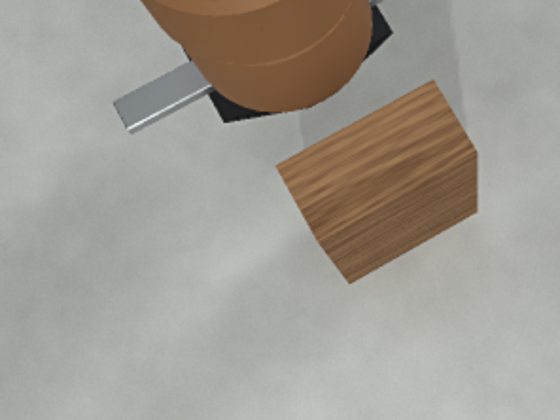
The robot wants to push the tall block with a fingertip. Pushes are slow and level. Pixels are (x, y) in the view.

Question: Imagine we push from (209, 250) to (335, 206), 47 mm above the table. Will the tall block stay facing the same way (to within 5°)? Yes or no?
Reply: Yes
